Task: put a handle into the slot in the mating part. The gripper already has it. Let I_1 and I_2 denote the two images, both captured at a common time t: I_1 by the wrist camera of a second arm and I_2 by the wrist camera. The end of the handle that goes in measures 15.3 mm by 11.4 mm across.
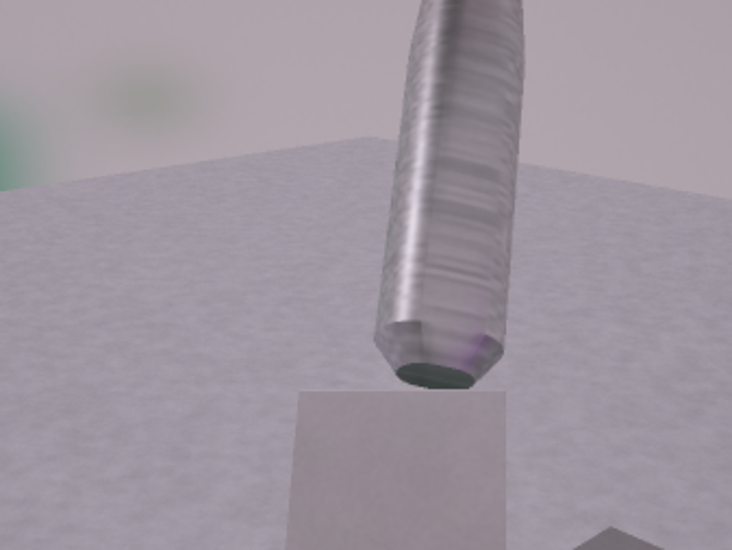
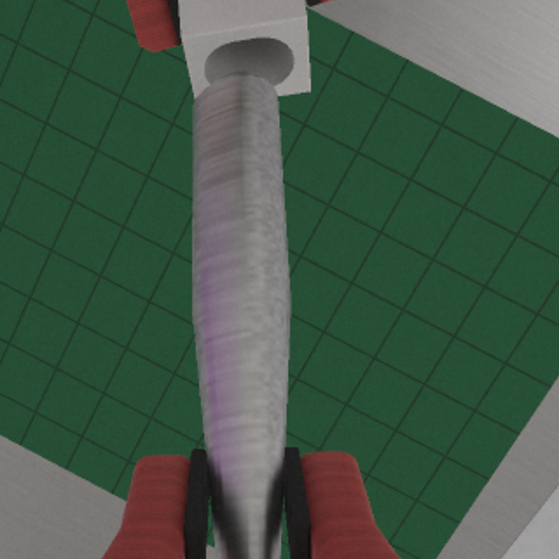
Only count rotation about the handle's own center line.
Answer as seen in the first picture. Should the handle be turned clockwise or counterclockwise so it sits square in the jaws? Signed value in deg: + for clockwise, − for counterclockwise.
-27
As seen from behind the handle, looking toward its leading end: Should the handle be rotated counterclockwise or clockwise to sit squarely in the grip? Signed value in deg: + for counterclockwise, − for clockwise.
-27
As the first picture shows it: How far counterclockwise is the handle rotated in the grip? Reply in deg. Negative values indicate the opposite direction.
-27
